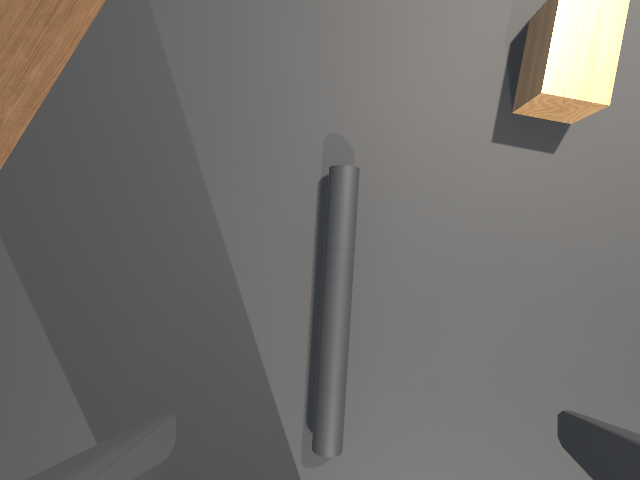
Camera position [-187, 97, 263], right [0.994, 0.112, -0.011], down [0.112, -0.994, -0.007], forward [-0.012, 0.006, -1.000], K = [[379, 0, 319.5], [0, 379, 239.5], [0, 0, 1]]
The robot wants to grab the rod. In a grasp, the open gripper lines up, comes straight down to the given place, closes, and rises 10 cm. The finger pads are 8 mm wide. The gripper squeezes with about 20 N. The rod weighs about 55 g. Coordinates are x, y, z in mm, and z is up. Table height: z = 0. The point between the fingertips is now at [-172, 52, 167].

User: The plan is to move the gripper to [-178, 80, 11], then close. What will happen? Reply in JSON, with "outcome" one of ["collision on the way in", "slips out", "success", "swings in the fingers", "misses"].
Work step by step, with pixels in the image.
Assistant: Open fingertips: [263, 270] and [407, 269]
Their height above the table: 11 mm
Way in: clear.
The fingers overlap it by 10 mm from their tips.
Width at the pads: 20 mm
Once gripped, the pads press on it about 5° from head-on.
Weight: about 55 g
Center of mass: [335, 308], 25 mm horizontally from the middle of where it's gripped
The pads can hold that.
Answer: {"outcome": "success"}

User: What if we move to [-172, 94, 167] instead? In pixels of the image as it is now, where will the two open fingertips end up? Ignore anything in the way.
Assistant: [194, 265] and [575, 262]

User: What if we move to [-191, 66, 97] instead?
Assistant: [199, 313] and [418, 311]

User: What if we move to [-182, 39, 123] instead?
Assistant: [192, 401] and [451, 399]

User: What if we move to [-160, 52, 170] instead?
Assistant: [218, 439] and [613, 437]
